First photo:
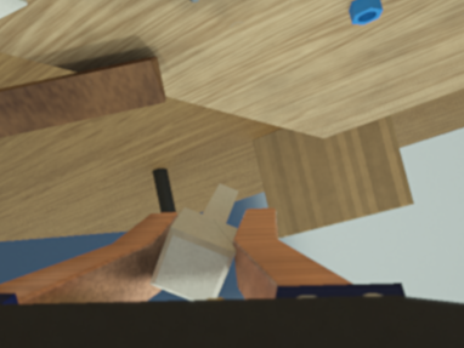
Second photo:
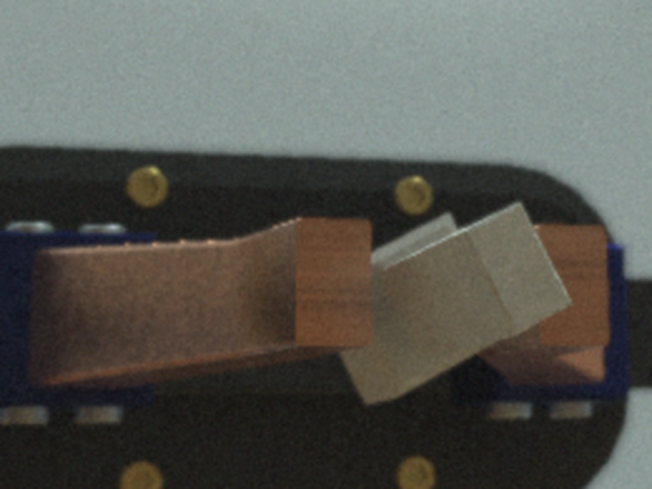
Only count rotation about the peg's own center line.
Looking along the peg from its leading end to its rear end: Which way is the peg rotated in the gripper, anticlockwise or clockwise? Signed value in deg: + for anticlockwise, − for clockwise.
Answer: +27
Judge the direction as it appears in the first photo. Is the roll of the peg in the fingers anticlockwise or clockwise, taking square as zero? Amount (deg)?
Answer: 27° clockwise
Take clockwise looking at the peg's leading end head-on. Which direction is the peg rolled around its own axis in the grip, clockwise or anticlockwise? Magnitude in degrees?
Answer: 27° anticlockwise
